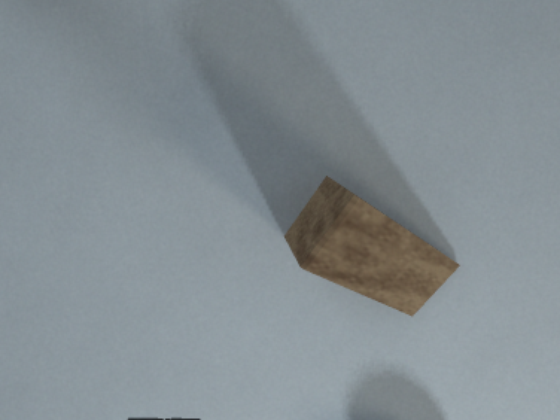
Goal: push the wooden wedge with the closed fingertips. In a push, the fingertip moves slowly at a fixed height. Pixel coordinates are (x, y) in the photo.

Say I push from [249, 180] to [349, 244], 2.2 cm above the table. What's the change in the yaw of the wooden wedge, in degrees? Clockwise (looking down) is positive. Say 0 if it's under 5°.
0
